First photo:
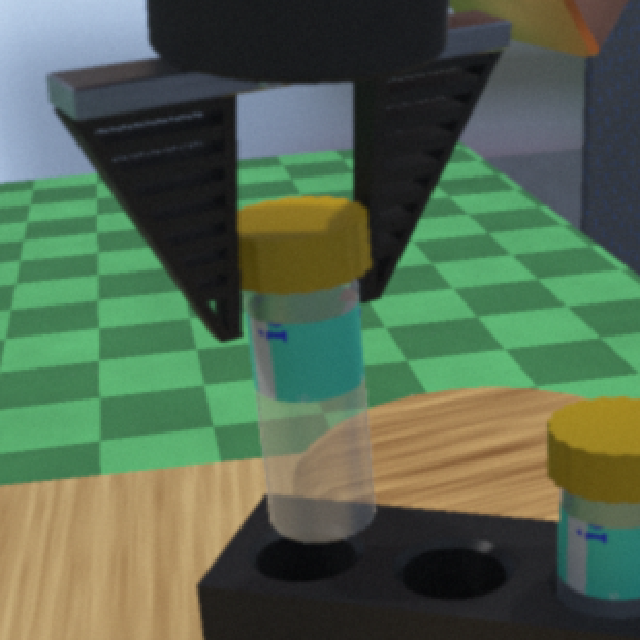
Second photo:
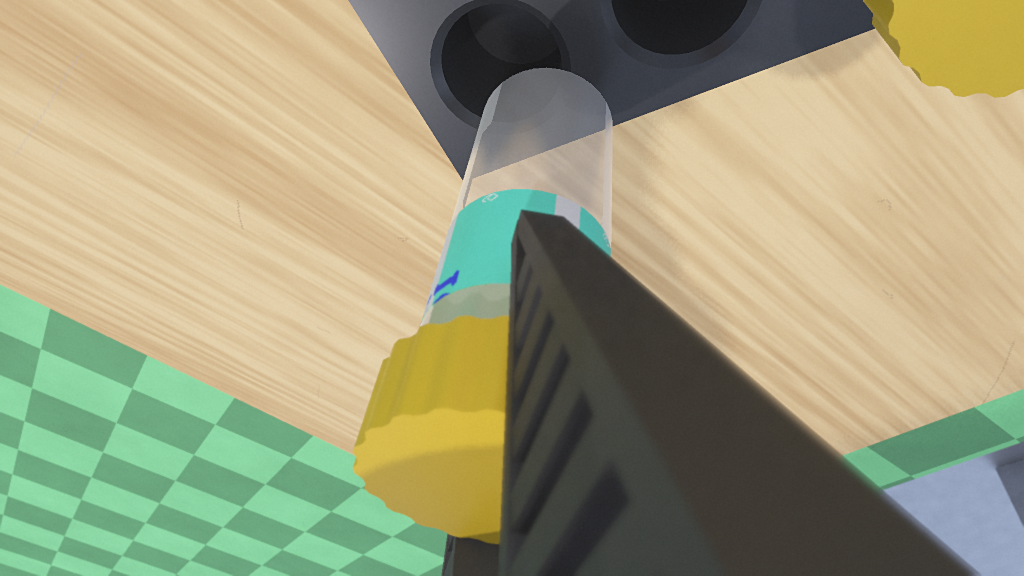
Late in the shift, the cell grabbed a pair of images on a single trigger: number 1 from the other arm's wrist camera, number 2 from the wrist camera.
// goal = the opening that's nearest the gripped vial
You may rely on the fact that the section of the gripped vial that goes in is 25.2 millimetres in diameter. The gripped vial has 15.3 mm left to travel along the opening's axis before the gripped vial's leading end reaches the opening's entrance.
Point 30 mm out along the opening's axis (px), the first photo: (297, 444)
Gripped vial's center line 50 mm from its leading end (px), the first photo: (304, 324)
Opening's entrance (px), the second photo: (499, 71)
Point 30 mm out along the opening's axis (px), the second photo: (475, 146)

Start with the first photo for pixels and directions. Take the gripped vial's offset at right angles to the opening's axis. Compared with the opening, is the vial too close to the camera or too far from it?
Too close

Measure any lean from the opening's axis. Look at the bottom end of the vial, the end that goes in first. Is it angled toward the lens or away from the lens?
away

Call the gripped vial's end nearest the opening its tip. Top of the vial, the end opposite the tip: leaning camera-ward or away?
Camera-ward
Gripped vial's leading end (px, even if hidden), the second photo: (547, 127)
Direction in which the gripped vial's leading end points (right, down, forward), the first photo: [0.08, 0.88, 0.46]
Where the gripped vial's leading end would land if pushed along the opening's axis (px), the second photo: (553, 91)
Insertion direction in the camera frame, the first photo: [0.06, 0.90, 0.44]

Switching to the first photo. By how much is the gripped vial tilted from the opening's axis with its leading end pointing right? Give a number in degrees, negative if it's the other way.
+1

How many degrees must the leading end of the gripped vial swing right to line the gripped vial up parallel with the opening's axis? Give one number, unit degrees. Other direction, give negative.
-1
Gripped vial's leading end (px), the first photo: (323, 517)
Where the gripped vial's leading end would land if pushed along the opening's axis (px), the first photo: (327, 571)
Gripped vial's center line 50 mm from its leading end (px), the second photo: (517, 321)
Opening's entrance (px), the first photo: (305, 551)
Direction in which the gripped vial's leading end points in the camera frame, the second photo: [0.12, -0.72, 0.69]

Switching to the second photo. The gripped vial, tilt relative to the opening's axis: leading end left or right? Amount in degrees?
Left, 1°

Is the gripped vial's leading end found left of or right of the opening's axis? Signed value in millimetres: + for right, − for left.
+12
